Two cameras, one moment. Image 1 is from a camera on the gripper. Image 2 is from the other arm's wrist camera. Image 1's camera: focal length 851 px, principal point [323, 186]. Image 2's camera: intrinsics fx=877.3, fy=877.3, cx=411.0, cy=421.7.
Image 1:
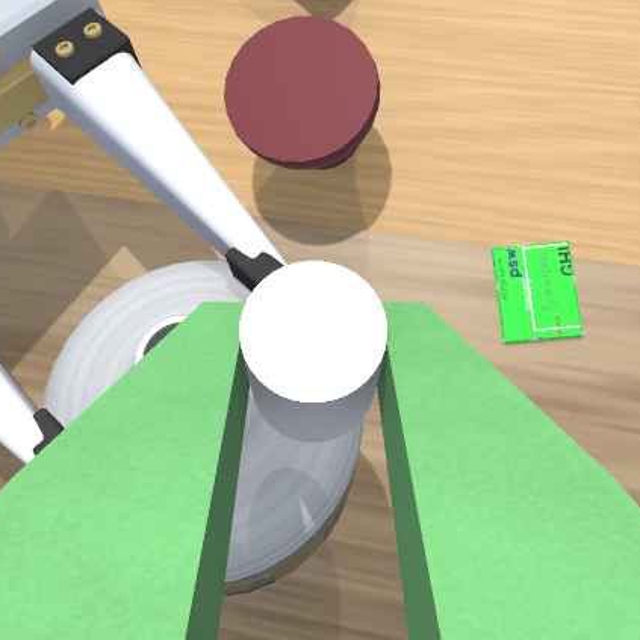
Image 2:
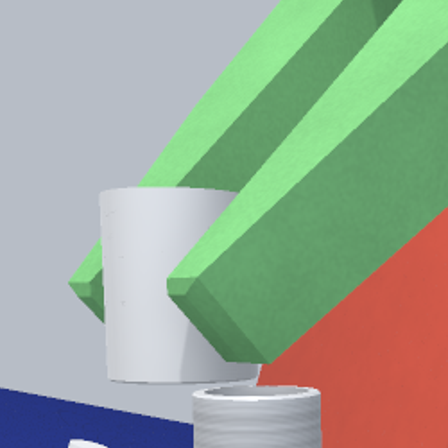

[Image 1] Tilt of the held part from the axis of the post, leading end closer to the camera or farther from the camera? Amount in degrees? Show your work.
If it were straight, the held part would be seen about 16° from end-on
It's seen about 16° from end-on
Its back end leans 16 - 16 = 0°
Final answer: 0°

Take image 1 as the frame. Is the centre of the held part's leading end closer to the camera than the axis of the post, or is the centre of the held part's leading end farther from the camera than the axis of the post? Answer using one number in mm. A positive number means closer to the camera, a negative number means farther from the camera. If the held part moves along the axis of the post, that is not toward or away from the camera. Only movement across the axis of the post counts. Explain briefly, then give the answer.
Image 1: leading end at [313, 379], post at [180, 358]
Image 2: leading end at [184, 378], post at [257, 391]
Let g be the gap along the axis, d the offset away from image 1's camera, and s the offset to the right in image 1
s ≈ 20.0 mm
In image 1 it looks -12.3 mm out along the axis: 0.33 g + 0.92 d - 0.2 s = -12.3
In image 2 it looks 1.9 mm out along the axis: 1.0 g - 0.07 d + 0.06 s = 1.9
Solving: g = 0.1 mm, d = -9.0 mm
Final answer: 9.0
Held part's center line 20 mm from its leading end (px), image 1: [313, 339]
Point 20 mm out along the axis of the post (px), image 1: [160, 315]
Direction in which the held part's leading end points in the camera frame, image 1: [-0.01, 0.48, 0.88]
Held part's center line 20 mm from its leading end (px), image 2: [179, 230]
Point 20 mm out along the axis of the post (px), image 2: [253, 218]
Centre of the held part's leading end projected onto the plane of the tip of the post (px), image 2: [184, 379]
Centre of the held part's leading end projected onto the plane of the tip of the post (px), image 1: [313, 379]

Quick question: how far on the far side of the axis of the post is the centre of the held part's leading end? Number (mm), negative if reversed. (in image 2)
20.0

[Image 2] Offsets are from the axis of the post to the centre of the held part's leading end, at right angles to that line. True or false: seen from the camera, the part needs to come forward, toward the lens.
True
